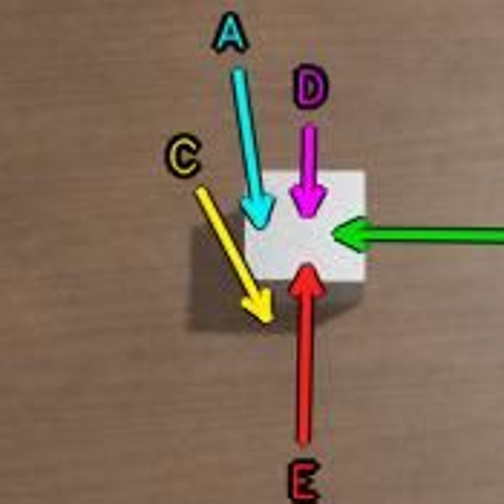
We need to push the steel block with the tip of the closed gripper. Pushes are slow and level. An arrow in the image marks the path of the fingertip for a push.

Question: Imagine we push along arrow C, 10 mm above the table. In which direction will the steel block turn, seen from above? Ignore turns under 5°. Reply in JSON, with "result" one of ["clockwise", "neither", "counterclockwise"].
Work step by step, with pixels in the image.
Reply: The push goes from (201, 191) to (266, 317).
In the image, it goes mostly down.
The center of mass is at (306, 239). Projected to the push's height, it's at (307, 244).
The push's line passes left of the center of mass.
Pushing down, left of the center of mass, turns it counterclockwise.
Answer: {"result": "counterclockwise"}
